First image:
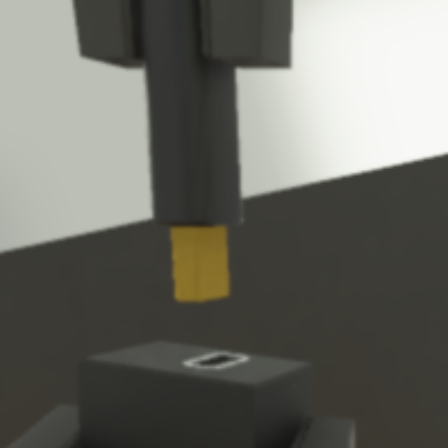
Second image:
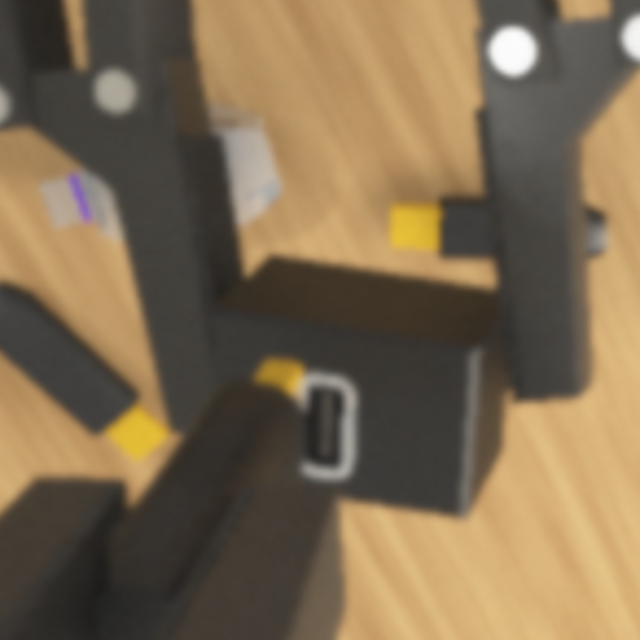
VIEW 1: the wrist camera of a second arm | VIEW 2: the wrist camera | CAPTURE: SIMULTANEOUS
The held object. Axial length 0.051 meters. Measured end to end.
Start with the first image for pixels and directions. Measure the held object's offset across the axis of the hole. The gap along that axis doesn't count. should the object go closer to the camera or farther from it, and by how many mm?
farther from the camera, 6.9 mm

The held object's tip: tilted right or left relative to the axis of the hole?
right

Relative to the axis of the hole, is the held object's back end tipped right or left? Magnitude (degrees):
left, 4 degrees

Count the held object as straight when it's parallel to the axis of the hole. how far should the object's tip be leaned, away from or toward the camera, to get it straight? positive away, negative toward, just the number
+2°

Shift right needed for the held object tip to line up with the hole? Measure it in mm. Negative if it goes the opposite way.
2.4

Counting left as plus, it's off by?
2.4 mm

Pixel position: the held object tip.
(203, 298)

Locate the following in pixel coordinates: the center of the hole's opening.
(217, 360)

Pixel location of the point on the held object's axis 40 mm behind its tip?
(188, 23)

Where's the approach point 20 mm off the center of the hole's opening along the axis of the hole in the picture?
(220, 238)

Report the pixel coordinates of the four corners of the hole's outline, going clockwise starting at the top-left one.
(186, 364), (221, 354), (245, 358), (212, 368)

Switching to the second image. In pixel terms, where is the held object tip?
(283, 404)

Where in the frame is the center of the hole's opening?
(324, 427)

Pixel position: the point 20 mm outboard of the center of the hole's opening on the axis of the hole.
(268, 500)

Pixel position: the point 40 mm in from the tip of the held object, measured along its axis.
(176, 579)

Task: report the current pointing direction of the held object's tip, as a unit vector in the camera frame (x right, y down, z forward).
[-0.01, -0.43, 0.90]

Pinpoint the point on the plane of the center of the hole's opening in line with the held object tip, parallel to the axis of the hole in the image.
(314, 367)

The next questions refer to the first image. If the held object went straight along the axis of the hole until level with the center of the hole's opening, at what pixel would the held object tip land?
(201, 369)
